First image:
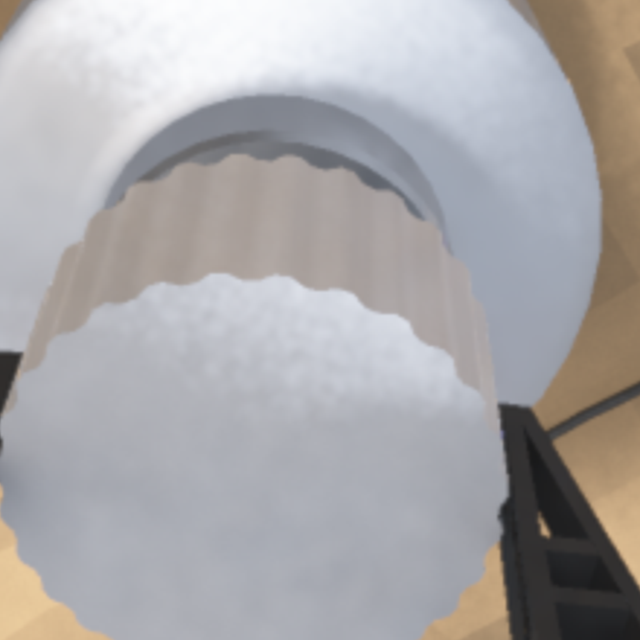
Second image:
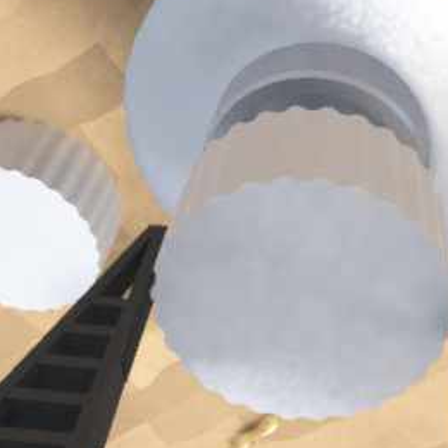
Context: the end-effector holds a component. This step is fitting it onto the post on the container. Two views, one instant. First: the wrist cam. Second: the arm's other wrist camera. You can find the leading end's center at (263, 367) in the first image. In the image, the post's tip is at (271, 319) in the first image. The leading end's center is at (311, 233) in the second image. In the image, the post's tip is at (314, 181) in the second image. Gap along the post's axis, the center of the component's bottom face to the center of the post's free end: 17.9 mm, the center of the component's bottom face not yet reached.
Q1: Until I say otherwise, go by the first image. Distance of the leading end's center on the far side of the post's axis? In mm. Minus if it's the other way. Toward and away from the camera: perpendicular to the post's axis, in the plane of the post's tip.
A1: -2

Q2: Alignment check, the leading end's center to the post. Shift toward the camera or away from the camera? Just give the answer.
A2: away

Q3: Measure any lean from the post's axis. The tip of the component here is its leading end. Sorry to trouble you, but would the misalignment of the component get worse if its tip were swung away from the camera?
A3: No

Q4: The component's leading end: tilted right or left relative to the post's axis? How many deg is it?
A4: right, 2°

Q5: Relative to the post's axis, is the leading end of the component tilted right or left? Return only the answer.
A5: right

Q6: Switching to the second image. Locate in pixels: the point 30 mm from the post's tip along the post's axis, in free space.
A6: (301, 259)

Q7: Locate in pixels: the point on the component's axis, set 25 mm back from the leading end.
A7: (304, 300)

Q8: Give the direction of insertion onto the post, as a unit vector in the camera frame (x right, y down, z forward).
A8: [0.08, -0.69, 0.72]

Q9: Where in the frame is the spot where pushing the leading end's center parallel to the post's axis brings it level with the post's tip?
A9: (318, 189)

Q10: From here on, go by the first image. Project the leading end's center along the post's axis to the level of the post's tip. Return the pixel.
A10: (265, 306)
